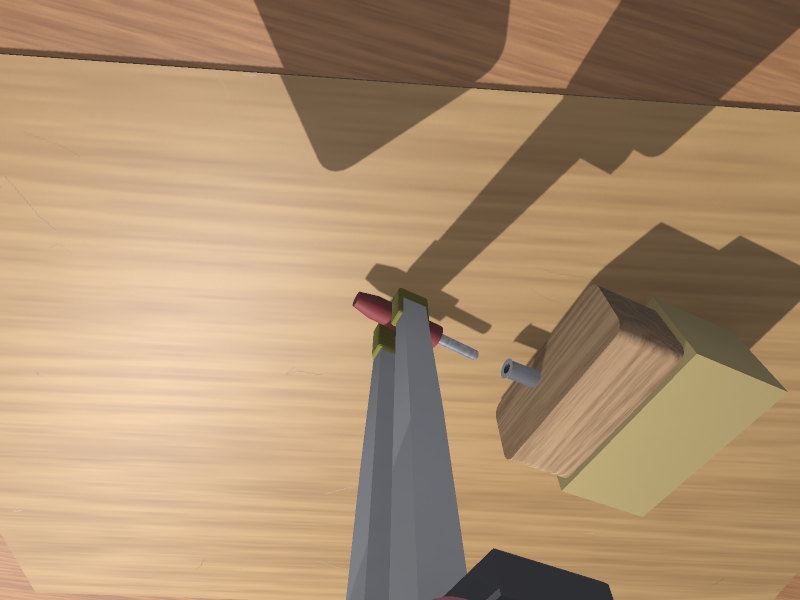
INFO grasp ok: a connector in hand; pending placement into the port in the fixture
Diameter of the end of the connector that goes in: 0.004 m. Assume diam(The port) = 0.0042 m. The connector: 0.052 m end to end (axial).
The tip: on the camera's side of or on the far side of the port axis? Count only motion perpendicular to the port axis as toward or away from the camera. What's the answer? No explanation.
far side
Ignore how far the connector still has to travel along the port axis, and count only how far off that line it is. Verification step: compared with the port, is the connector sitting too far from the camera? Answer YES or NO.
YES
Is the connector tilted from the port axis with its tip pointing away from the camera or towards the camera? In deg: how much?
away, 3 degrees
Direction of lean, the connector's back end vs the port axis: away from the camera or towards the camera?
towards
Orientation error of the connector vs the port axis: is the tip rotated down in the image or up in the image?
down
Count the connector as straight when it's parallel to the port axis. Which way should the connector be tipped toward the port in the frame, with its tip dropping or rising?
rising
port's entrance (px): (506, 368)
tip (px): (476, 355)
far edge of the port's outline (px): (504, 367)
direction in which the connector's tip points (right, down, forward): [0.86, 0.42, 0.28]
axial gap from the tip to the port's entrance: 12 mm
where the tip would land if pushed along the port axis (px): (503, 365)
